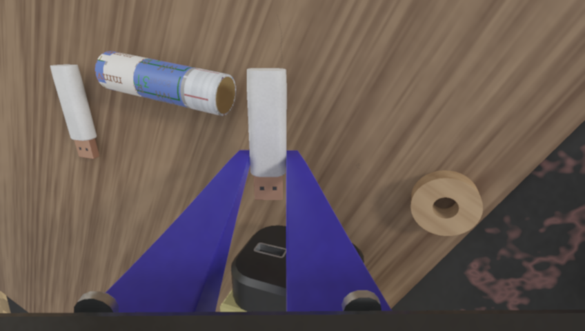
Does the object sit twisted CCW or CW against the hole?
It sits twisted 21° CCW.

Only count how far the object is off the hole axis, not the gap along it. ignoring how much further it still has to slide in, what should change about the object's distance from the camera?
make it closer

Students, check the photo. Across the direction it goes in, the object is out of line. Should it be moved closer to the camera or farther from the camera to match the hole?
Closer

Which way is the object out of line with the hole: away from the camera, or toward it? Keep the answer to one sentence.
It is out of line away from the camera.
